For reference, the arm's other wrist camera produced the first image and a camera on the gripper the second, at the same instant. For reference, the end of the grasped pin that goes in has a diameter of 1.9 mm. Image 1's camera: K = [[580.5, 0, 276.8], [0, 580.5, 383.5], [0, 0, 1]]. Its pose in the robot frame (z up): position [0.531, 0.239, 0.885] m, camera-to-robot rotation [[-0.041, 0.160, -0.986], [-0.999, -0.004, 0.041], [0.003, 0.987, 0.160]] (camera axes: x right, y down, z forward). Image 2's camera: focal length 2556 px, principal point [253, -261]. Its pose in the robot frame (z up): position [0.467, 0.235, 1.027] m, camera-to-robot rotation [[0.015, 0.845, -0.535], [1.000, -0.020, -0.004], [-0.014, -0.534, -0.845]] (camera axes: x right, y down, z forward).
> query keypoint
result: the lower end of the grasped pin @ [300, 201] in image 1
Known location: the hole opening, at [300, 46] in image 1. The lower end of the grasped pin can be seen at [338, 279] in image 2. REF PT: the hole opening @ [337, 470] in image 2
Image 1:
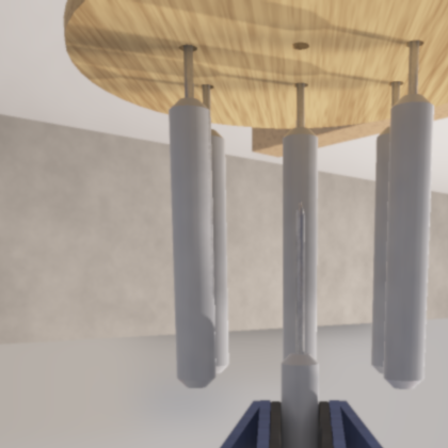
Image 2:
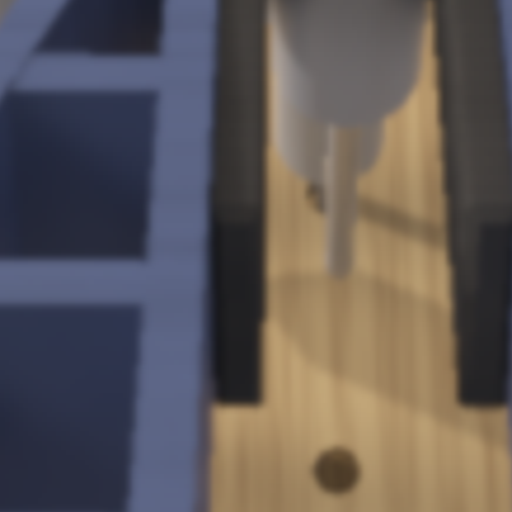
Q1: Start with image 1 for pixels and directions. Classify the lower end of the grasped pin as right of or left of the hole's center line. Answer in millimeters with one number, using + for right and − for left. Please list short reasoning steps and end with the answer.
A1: Leading end at [300, 201], hole at [300, 46]
Gap along the axis ≈ 27.9 mm
Pushed straight in, it lands at [300, 54]
Its miss has a component of 0.7 px right
Scale that way ≈ 5.15 px/mm
Offset = 0.7 / 5.15 = 0.1 mm
Final answer: 0.1

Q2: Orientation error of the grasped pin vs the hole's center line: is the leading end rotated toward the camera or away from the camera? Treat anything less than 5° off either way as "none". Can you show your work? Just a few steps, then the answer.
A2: Leading end at [300, 201]
50 mm back along its center line: [299, 438]
If it were straight, that would be at [299, 438]
The difference has a component of 0.0 px toward the camera
At about 1.15 px/mm, that's 0.0 / 1.15 = 0.0 mm
Its tail end leans asin(0.0 / 50) = 0° that way
Final answer: none

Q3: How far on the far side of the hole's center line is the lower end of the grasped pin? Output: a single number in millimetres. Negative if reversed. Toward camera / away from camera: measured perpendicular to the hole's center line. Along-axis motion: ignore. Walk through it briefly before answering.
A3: Image 1: leading end at [300, 201], hole at [300, 46]
Image 2: leading end at [338, 279], hole at [337, 470]
Let g be the gap along the axis, d the offset away from image 1's camera, and s the offset to the right in image 1
s ≈ 0.1 mm
In image 1 it looks 27.6 mm out along the axis: 0.93 g + 0.36 d = 27.6
In image 2 it looks 11.9 mm out along the axis: 0.28 g + 0.96 d - 0.07 s = 11.9
Solving: g = 28.0 mm, d = 4.2 mm
Final answer: 4.2
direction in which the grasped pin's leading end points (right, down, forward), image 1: [0.00, -0.99, -0.16]
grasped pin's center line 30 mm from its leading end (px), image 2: [346, 84]
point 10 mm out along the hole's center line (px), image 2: [339, 428]
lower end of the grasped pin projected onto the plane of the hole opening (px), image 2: [333, 414]
